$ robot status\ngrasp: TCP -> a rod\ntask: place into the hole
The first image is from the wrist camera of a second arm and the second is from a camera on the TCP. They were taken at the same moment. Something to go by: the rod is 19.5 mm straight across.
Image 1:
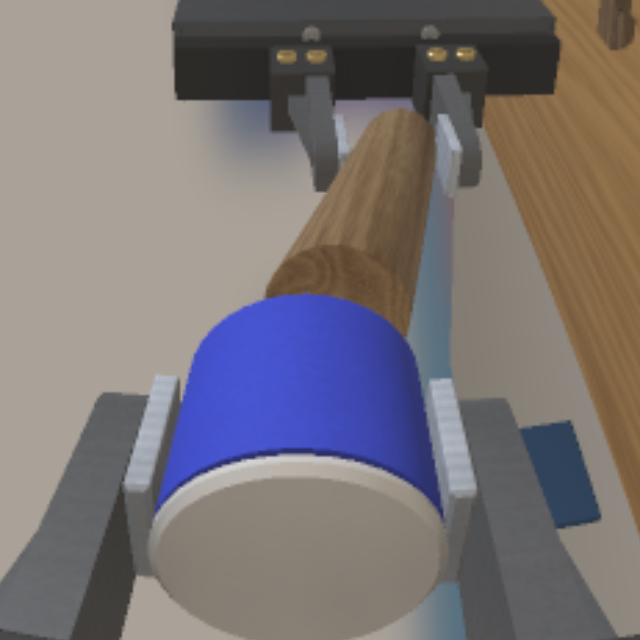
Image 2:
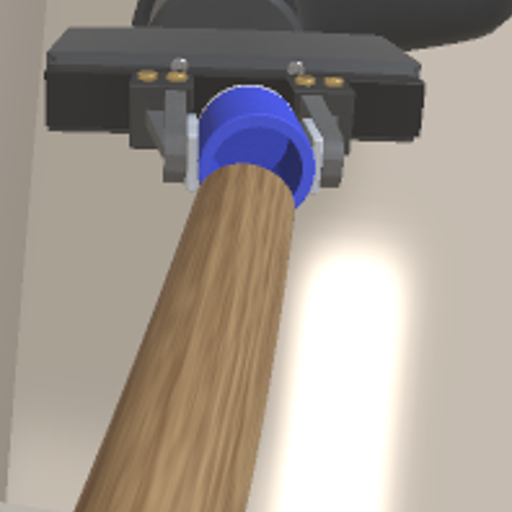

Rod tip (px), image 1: (335, 314)
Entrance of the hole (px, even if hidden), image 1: (303, 387)
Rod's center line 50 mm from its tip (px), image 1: (376, 208)
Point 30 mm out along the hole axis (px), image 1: (306, 260)
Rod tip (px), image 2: (244, 208)
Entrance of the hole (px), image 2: (257, 171)
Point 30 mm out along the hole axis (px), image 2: (272, 228)
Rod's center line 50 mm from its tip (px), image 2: (197, 389)
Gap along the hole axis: 17.8 mm
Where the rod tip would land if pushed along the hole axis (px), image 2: (238, 176)
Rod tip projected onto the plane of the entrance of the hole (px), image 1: (338, 397)
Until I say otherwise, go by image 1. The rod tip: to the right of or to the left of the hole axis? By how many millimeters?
Right, 3.9 mm
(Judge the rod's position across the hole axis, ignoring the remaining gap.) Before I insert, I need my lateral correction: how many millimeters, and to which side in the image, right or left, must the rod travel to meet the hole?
3.9 mm, left
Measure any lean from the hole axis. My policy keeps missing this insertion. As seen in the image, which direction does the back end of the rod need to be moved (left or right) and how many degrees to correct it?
Left, 10 degrees
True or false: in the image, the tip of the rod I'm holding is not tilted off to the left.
False
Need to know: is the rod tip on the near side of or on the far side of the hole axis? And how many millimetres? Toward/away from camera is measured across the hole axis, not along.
Far side, 1.5 mm
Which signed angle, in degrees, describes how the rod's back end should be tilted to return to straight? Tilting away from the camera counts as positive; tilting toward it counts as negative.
-9°
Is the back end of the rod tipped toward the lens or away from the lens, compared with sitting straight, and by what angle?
Away from the lens, 9°
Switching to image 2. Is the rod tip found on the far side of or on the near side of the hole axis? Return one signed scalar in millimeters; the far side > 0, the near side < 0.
+0.3
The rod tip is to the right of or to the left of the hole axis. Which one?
Left
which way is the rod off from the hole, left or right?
left
